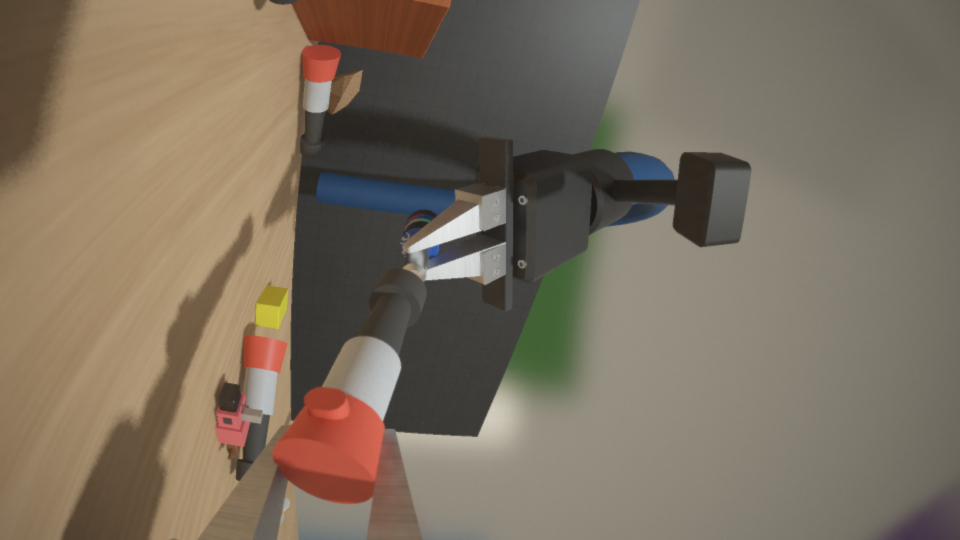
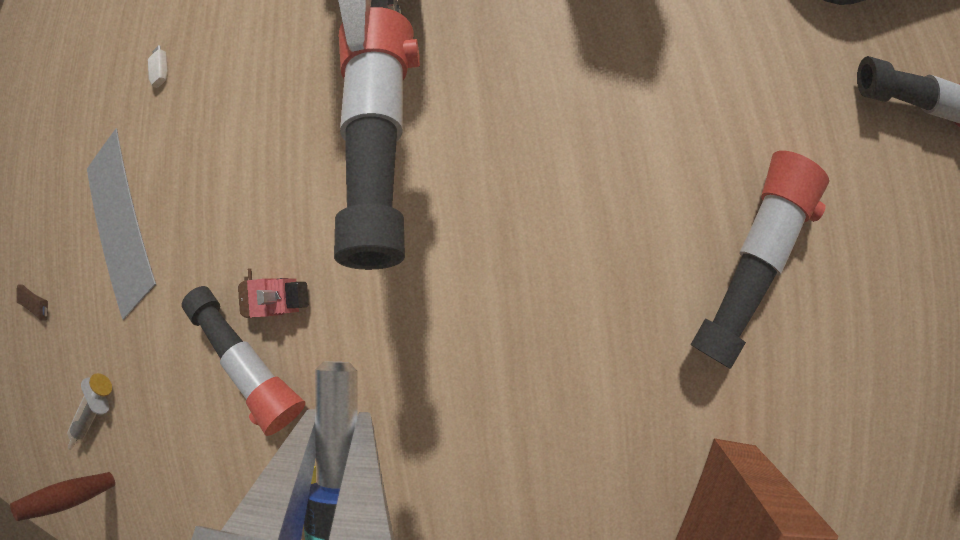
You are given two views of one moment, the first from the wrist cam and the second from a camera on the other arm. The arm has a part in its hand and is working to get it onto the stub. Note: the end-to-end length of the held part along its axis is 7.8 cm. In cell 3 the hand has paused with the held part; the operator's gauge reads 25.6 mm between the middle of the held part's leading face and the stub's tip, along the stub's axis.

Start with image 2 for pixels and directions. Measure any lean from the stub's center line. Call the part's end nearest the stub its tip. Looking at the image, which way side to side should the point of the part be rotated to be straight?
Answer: Left
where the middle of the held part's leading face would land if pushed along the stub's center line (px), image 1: [409, 260]
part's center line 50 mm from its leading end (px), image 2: [372, 99]
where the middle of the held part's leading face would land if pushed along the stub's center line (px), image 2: [366, 362]
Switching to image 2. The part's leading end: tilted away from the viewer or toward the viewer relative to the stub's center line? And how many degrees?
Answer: toward, 8.6°
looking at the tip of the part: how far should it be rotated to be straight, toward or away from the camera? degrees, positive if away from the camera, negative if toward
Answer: +8.6°
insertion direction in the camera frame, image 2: [0.00, 0.98, -0.18]
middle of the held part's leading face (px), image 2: [369, 259]
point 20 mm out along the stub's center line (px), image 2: [338, 280]
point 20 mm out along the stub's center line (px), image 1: [408, 300]
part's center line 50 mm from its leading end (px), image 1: [358, 389]
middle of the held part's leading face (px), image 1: [402, 290]
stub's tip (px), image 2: [336, 361]
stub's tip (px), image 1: [413, 276]
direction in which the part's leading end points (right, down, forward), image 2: [0.07, 0.95, -0.31]
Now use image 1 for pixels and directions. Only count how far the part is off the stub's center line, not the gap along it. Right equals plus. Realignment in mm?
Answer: 3 mm
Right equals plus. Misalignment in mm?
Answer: -3 mm
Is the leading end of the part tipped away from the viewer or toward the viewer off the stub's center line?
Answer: toward
